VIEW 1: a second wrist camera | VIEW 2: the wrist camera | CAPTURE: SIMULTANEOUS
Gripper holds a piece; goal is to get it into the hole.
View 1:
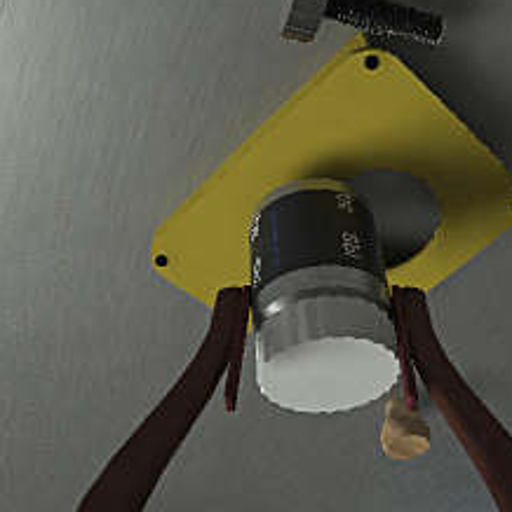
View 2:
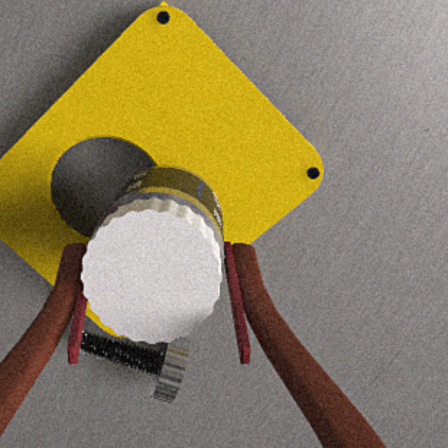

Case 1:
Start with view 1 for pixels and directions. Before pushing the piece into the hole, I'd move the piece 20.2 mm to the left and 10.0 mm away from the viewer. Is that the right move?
Not yet. That move goes the wrong way. Swing the piece's rear end 9° toward the viewer, pivoting on its leading end. Shift the piece 20.2 mm to the right and 10.0 mm away from the viewer. Then push it straight in.
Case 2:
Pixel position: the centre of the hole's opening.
(379, 225)
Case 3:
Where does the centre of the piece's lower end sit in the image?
(311, 220)
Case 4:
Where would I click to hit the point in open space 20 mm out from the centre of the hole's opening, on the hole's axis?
(390, 266)
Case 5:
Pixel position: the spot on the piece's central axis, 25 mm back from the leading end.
(318, 284)
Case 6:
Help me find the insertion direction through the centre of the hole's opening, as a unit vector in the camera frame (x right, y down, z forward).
[-0.08, -0.55, 0.83]
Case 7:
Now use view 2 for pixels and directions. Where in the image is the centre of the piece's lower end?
(167, 217)
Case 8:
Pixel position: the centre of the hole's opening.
(105, 193)
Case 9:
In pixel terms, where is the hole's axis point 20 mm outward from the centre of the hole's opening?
(94, 217)
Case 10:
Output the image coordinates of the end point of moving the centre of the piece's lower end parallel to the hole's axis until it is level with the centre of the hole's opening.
(168, 212)
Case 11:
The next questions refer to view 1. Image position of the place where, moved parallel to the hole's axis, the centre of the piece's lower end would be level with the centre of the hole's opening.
(310, 212)
